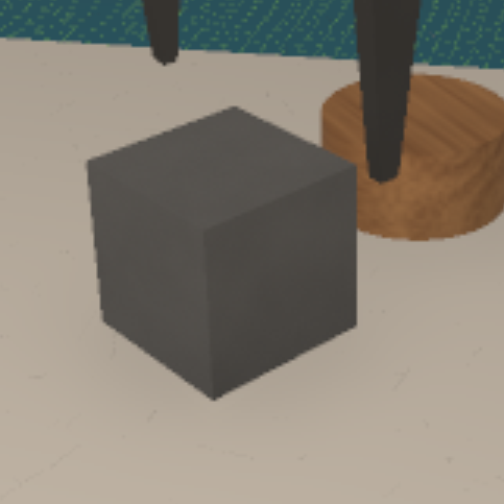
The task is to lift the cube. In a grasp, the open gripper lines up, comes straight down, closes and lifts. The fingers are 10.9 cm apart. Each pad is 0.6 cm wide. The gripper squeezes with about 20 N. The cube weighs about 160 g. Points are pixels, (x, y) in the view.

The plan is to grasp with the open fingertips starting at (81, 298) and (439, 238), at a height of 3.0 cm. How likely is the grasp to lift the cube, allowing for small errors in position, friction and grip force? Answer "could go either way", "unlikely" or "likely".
could go either way
